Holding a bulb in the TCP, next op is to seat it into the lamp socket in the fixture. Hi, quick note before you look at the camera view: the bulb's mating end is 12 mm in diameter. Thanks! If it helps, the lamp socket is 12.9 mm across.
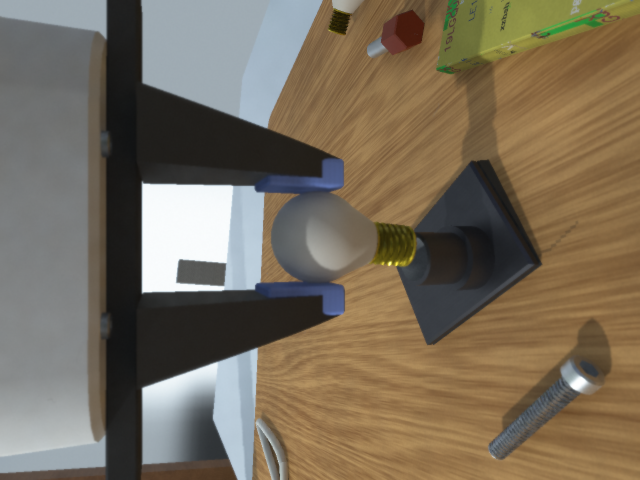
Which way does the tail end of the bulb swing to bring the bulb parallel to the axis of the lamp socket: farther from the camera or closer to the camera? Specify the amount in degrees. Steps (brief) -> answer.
Leading end at (406, 246)
30 mm back along its center line: (304, 236)
If it were straight, that would be at (308, 246)
The difference has a component of 4.3 px farther from the camera
At about 1.47 px/mm, that's 4.3 / 1.47 = 2.9 mm
Its tail end leans asin(2.9 / 30) = 6° that way, so its leading end points closer to the camera
Answer: Closer, 6°
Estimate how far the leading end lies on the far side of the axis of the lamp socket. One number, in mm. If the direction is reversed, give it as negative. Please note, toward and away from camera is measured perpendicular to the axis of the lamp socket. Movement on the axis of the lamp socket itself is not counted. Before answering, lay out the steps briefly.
Leading end at (406, 246), lamp socket at (413, 258)
Gap along the axis ≈ 3.5 mm
Pushed straight in, it lands at (416, 246)
Its miss has a component of 3.8 px closer to the camera
Scale that way ≈ 2.14 px/mm
Offset = 3.8 / 2.14 = 1.8 mm
Answer: -1.8
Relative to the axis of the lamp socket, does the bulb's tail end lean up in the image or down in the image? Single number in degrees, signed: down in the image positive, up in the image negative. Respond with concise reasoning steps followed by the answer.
Leading end at (406, 246)
30 mm back along its center line: (304, 236)
If it were straight, that would be at (308, 246)
The difference has a component of 11.1 px up in the image
At about 3.87 px/mm, that's 11.1 / 3.87 = 2.9 mm
Its tail end leans asin(2.9 / 30) = 6° that way, so its leading end points down in the image
Answer: -6
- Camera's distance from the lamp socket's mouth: 12.5 cm
